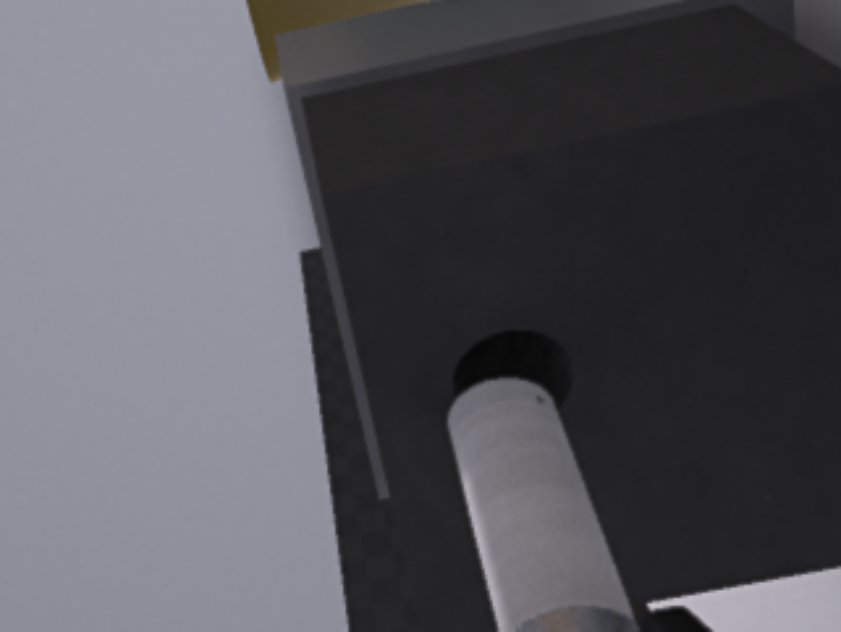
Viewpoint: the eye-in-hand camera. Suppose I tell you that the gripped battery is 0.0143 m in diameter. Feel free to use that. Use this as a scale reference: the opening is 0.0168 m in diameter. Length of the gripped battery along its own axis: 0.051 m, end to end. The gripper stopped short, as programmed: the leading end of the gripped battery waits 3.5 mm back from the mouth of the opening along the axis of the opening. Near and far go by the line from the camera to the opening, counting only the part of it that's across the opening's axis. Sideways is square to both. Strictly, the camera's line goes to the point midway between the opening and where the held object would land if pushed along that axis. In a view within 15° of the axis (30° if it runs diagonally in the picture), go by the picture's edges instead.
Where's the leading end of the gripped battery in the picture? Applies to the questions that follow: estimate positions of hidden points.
(500, 414)

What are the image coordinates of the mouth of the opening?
(512, 381)

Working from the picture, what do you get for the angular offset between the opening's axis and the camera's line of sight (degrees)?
43°

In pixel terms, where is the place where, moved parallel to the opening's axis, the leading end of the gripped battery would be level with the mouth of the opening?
(493, 396)

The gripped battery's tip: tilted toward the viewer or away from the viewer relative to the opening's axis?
toward

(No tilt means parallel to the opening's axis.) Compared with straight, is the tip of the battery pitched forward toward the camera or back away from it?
The tip is pitched forward toward the camera.

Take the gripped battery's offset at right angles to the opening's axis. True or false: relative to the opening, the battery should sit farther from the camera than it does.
False

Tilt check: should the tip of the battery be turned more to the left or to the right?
left

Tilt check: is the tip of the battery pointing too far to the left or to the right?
right

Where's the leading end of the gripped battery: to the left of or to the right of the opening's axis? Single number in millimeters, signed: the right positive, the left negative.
-3

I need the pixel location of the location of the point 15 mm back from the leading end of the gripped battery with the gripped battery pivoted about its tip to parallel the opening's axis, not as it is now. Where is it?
(535, 505)
